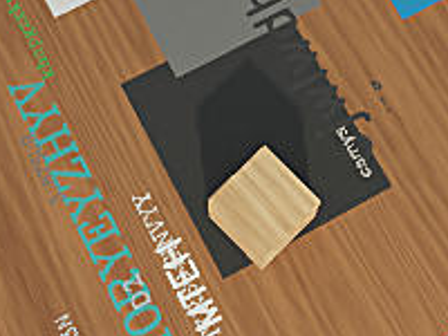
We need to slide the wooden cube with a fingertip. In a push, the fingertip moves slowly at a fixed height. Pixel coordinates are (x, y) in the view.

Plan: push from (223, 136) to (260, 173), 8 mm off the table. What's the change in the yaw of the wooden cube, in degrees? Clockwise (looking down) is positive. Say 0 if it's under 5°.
29
